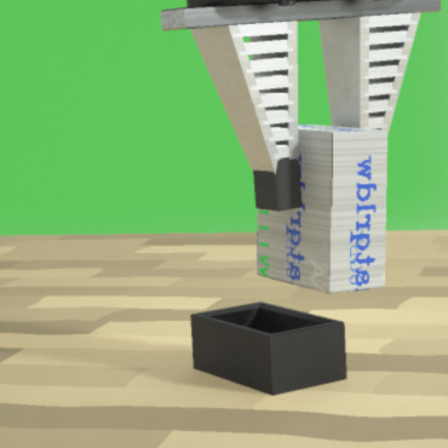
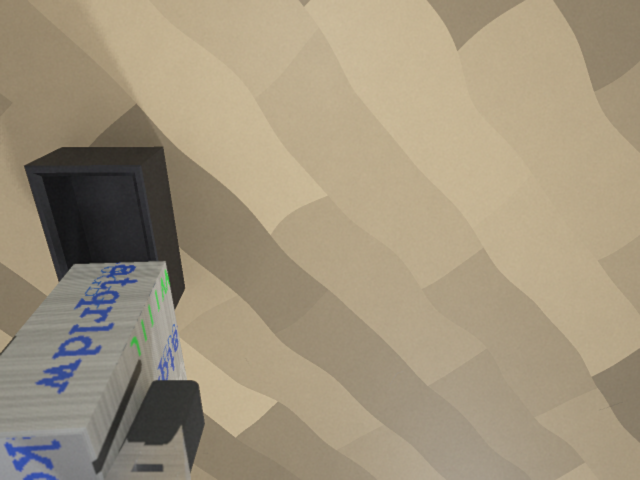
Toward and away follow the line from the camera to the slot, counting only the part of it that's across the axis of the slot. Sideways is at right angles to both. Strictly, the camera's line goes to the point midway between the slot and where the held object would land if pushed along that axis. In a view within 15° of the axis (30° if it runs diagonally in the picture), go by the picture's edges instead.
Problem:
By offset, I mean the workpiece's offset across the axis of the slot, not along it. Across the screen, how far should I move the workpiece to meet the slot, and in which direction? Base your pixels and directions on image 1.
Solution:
17.1 mm to the left

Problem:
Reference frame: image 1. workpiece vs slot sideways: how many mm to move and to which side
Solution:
17.1 mm, left

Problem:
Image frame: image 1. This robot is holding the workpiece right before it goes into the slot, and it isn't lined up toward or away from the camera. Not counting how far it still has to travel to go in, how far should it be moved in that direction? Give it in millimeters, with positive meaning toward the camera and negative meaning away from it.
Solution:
-6.9 mm

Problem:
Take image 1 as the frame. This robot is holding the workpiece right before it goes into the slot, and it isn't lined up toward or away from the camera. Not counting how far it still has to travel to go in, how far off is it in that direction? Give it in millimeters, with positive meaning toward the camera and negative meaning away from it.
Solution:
+6.9 mm

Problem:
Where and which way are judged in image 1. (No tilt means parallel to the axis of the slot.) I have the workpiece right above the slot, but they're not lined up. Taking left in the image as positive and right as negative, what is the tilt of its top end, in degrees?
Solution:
-3°
